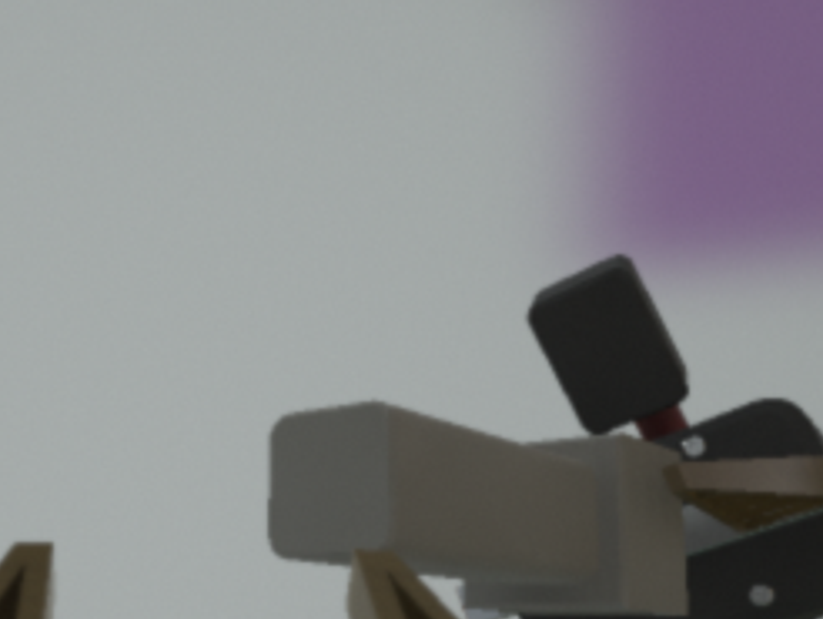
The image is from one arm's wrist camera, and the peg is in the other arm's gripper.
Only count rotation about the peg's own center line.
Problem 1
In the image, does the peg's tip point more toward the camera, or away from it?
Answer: Toward
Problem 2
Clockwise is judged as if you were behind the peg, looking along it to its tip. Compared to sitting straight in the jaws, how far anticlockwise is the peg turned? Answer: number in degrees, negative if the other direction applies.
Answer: +19
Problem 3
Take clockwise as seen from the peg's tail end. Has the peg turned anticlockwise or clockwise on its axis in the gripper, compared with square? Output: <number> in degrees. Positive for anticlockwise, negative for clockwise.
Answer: +19
